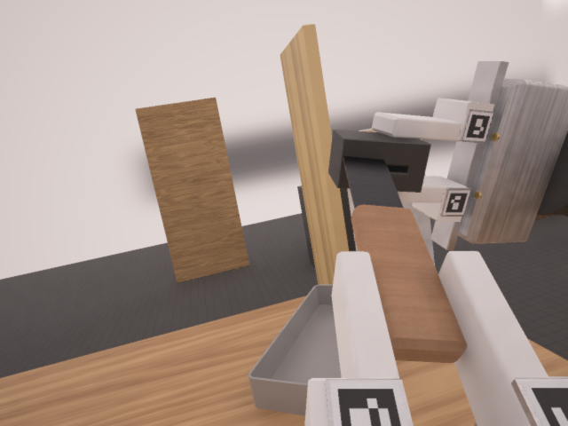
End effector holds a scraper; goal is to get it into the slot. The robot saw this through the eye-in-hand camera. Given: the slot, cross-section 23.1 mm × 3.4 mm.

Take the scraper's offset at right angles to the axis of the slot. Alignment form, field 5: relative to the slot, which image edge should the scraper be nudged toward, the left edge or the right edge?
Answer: Right edge
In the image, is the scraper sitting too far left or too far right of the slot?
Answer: Left
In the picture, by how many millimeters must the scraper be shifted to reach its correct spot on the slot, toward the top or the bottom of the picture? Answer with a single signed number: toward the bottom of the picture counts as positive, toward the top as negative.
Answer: +5.5 mm
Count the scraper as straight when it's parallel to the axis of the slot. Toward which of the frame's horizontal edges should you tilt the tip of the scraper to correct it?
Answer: Toward the bottom edge
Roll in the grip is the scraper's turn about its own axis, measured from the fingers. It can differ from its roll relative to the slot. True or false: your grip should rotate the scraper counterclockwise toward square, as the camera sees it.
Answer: True
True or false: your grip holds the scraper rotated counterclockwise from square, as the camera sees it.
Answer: False
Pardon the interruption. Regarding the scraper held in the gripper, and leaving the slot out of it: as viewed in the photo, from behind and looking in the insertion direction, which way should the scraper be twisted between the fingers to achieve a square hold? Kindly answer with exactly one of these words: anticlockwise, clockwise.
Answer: anticlockwise
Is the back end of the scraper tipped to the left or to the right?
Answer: left
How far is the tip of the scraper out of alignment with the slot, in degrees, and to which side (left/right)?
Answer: 2 degrees, right
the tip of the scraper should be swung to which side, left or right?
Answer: left
